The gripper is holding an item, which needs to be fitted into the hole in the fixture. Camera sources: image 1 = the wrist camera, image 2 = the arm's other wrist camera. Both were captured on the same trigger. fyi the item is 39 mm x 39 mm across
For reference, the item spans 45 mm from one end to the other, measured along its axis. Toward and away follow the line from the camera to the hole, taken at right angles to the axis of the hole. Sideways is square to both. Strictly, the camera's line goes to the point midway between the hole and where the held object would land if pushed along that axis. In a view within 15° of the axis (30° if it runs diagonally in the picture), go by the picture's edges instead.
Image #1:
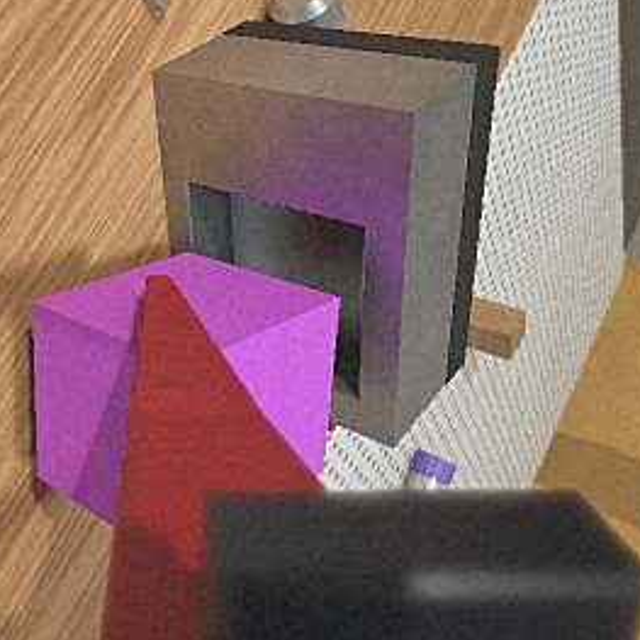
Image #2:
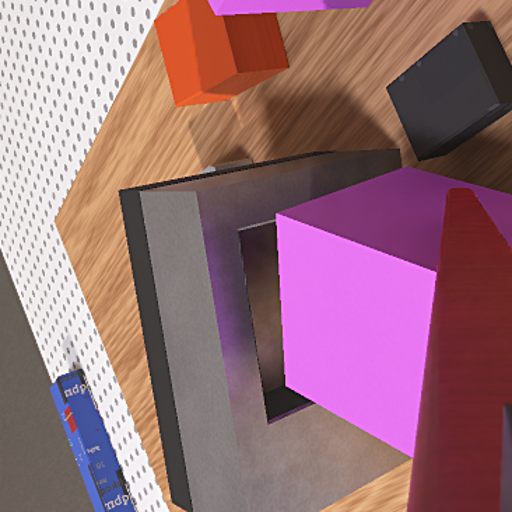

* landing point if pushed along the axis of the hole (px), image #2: (312, 267)
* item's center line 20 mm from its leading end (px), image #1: (191, 386)
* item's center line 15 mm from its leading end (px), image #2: (399, 291)
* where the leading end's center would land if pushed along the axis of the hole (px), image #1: (286, 326)
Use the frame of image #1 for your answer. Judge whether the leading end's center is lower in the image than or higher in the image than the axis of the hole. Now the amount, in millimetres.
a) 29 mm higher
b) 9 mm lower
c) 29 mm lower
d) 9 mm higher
b
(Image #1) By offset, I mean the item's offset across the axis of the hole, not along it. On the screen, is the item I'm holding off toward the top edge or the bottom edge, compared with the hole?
bottom
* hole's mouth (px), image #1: (270, 288)
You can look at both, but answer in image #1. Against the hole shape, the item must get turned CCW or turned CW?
CW
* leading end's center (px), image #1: (253, 357)
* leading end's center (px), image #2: (348, 271)
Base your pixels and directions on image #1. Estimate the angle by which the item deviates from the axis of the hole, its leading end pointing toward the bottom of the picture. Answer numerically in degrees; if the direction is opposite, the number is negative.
12
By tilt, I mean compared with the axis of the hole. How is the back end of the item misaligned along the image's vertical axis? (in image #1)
Tilted up
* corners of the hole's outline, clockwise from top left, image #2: (239, 231), (384, 193), (407, 358), (269, 421)
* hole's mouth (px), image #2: (330, 300)
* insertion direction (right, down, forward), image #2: [-0.68, 0.02, 0.74]
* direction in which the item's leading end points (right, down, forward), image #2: [-0.74, -0.21, 0.64]
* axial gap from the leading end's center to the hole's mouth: 13 mm
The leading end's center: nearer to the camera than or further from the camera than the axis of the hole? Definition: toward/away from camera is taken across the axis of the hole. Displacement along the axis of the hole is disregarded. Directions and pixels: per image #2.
nearer
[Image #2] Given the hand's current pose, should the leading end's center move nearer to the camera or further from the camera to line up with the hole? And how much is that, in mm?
7 mm further
